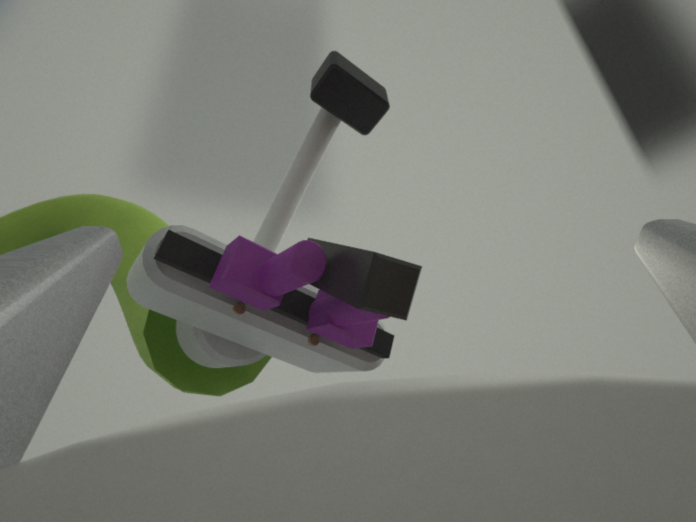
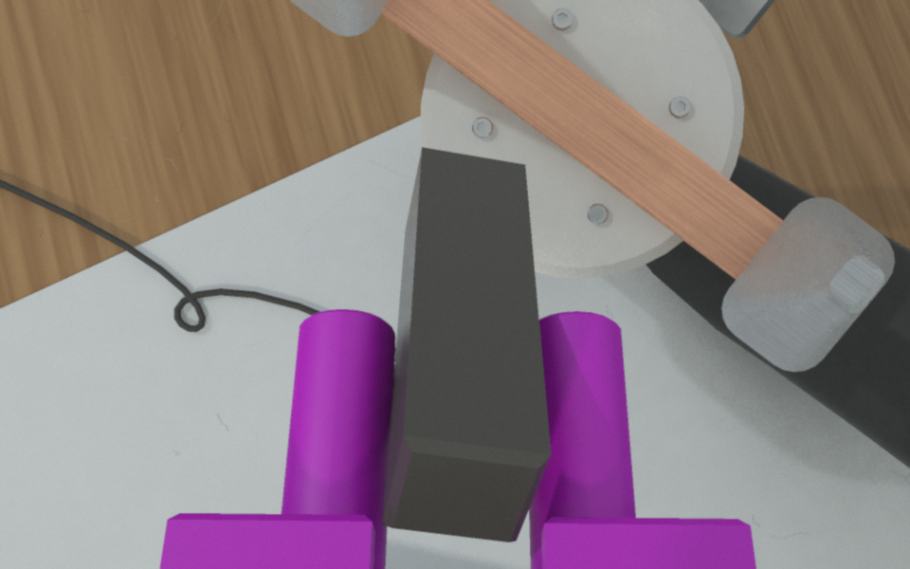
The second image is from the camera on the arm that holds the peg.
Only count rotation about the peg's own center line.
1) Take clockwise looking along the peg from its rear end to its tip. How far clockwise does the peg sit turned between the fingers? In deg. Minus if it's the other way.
11

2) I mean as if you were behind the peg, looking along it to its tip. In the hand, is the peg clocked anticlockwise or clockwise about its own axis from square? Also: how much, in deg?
11° clockwise

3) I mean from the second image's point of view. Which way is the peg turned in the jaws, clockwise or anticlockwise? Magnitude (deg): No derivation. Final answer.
11° clockwise
